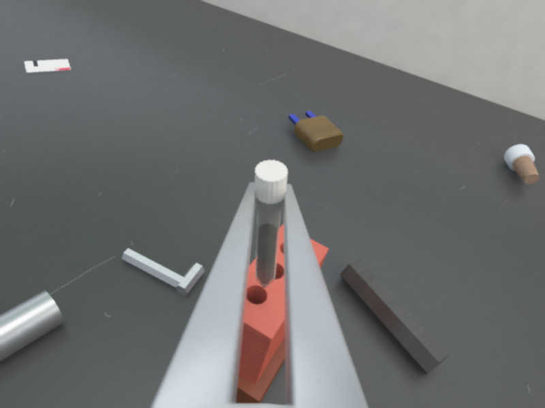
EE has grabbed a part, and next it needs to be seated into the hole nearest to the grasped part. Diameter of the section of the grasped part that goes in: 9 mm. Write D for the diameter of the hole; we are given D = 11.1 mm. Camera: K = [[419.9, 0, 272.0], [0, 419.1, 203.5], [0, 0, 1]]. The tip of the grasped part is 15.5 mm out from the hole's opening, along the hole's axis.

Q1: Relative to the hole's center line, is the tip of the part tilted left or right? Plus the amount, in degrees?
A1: 7.1 degrees right
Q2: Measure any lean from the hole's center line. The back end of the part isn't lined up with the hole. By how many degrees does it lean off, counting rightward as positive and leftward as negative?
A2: -7.1°
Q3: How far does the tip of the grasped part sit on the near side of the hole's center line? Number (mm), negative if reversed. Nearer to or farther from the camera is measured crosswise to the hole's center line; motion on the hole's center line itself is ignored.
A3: 4.6
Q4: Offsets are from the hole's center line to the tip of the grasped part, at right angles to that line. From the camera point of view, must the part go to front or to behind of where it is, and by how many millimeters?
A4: To behind, 4.6 mm
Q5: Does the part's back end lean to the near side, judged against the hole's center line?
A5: yes
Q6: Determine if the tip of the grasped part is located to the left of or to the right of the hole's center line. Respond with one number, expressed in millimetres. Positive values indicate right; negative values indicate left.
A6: 2.7
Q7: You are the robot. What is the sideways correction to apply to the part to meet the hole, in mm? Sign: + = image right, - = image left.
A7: -2.7 mm
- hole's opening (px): (256, 294)
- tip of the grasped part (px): (264, 285)
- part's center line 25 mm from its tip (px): (266, 252)
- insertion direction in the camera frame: [-0.18, 0.70, 0.69]
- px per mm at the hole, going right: 2.0
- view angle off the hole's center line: 34.1 degrees
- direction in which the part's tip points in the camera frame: [-0.05, 0.70, 0.71]
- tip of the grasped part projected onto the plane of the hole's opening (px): (259, 303)
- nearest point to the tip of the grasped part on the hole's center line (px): (261, 276)
